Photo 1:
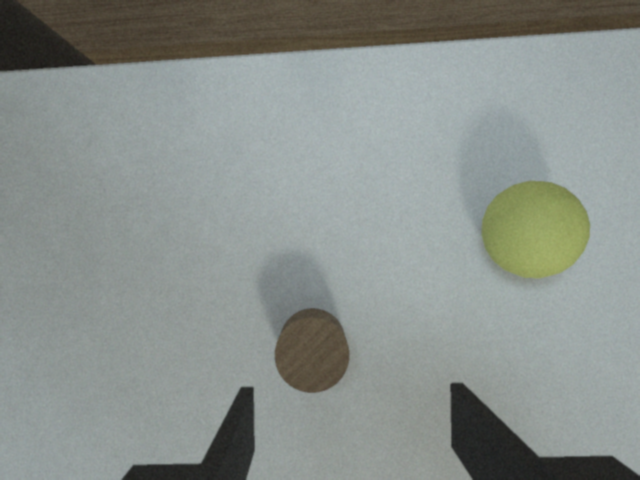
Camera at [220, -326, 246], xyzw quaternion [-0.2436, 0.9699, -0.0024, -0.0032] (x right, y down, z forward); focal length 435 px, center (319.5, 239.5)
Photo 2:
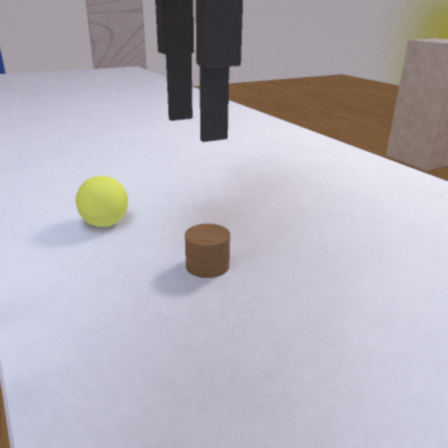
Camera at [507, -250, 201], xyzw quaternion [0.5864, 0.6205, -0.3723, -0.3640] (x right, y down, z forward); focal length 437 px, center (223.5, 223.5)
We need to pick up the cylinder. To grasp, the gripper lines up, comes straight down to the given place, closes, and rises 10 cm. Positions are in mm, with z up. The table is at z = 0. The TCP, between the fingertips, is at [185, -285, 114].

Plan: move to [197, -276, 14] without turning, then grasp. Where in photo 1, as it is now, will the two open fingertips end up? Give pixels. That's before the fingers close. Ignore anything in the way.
[254, 345] and [365, 343]

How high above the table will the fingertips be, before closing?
14 mm

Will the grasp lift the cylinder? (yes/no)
yes

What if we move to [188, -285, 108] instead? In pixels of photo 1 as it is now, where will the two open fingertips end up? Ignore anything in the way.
[251, 404] and [437, 401]

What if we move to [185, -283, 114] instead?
[252, 423] and [446, 419]

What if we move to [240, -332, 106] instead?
[177, 197] and [360, 194]

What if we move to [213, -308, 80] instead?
[233, 291] and [388, 289]
